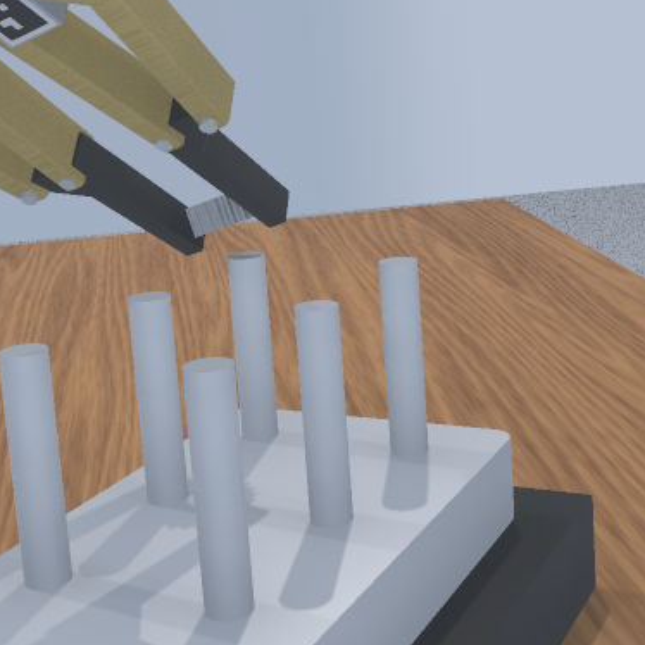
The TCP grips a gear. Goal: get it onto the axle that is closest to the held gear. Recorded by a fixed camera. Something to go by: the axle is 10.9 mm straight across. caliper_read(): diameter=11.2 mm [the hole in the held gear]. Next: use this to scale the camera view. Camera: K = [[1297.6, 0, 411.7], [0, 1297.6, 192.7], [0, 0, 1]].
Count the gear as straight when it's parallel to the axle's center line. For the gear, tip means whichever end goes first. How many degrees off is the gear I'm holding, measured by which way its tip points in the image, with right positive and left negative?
15°
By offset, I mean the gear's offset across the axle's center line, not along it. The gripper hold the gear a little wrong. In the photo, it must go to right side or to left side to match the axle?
Right side
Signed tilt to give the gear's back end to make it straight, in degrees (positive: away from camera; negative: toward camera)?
-10°
